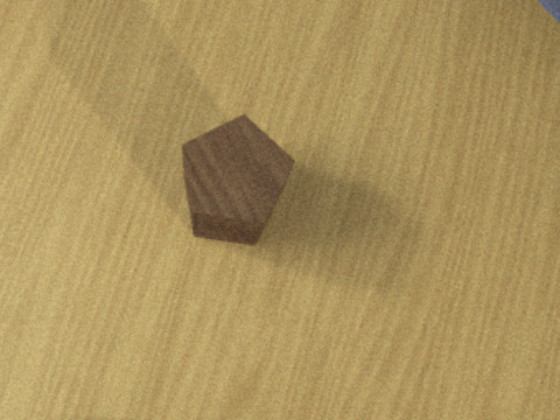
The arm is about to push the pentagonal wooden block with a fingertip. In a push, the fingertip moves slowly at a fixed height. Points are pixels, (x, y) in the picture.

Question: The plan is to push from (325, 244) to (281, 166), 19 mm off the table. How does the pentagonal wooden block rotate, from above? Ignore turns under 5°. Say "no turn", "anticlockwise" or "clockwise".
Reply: anticlockwise
